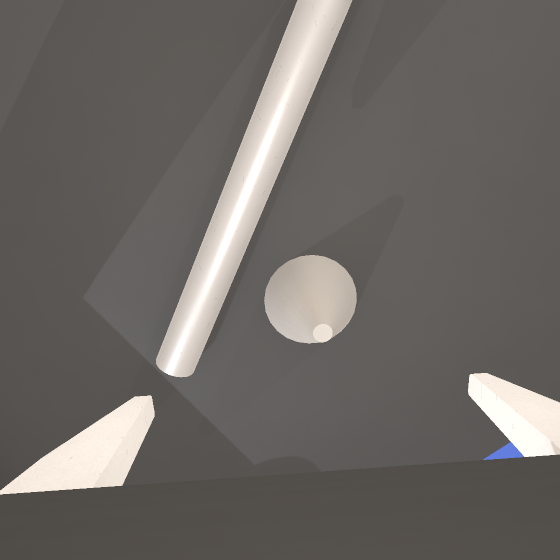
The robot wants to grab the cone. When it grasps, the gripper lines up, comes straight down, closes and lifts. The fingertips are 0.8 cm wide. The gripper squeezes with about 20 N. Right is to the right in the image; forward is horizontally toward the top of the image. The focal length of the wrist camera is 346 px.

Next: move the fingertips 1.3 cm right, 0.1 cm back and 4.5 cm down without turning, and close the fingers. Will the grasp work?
No.
